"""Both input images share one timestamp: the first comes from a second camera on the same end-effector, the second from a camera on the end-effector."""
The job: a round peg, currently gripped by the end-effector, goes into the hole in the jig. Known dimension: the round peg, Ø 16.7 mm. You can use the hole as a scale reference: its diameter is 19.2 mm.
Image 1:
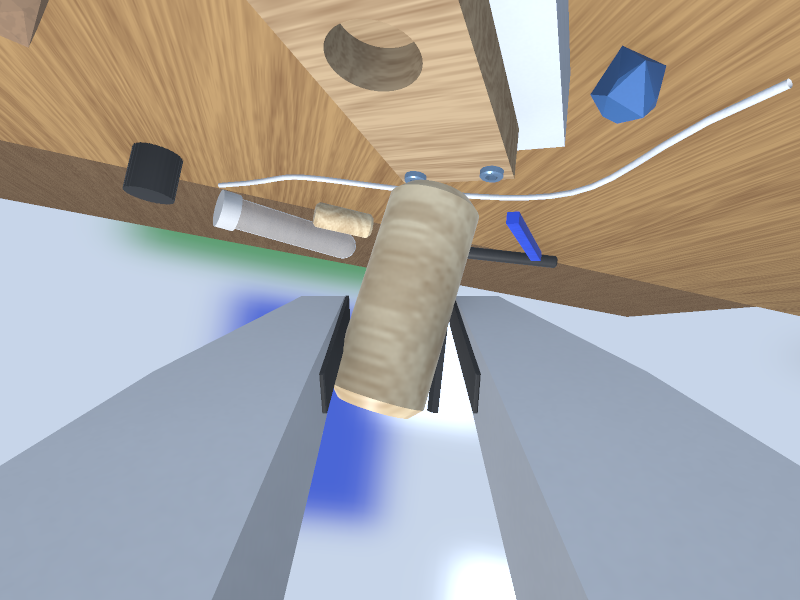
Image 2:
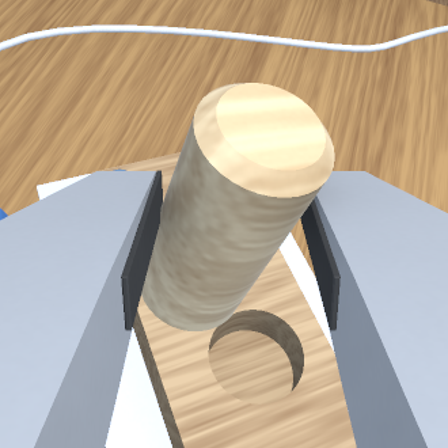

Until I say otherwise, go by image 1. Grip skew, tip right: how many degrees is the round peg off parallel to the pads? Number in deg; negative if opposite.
17

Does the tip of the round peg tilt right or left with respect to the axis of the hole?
right
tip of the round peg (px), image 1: (437, 197)
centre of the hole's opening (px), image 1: (373, 59)
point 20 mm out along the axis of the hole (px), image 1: (358, 156)
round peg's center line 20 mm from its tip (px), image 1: (405, 300)
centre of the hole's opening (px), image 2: (256, 354)
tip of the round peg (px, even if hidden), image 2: (188, 286)
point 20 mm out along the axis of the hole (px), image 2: (275, 309)
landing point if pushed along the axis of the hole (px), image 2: (178, 350)
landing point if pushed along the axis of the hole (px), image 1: (452, 69)
